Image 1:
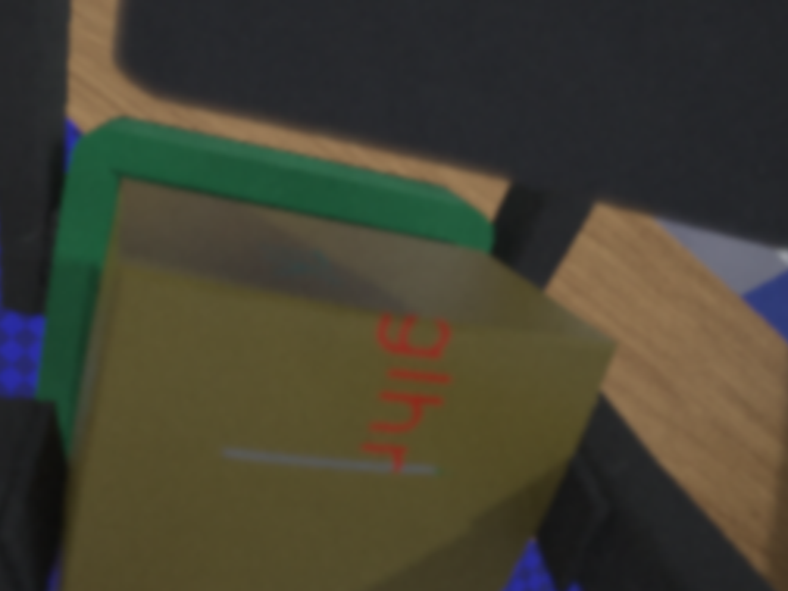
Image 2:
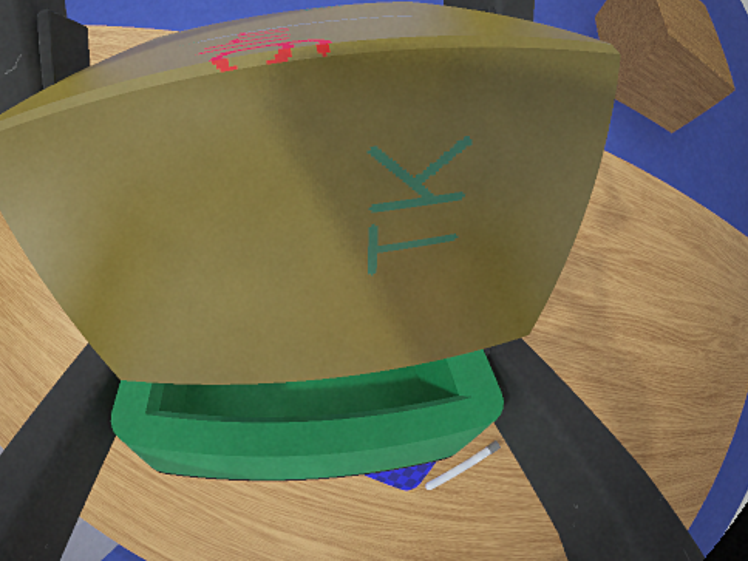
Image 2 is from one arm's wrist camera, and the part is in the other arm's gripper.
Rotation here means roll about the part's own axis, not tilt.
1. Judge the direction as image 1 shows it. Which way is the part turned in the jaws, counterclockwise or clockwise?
clockwise
